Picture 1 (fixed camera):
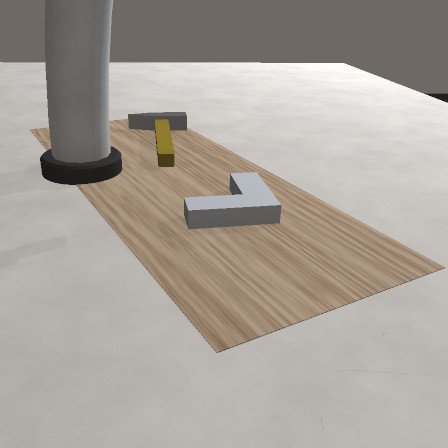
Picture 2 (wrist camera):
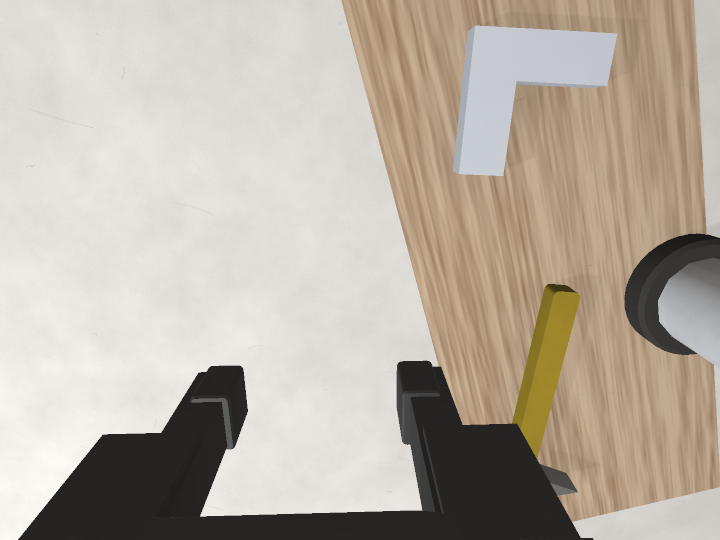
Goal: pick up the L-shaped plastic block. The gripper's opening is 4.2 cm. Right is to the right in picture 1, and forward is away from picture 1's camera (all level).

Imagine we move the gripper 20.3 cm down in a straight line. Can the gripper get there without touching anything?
Yes.
